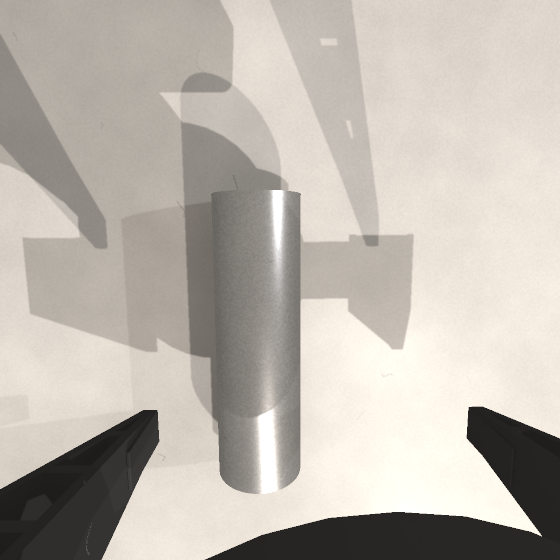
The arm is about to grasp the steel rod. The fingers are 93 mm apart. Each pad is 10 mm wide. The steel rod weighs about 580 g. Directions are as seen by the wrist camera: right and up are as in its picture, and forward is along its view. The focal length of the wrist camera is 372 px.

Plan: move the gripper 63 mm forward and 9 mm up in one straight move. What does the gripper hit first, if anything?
The table
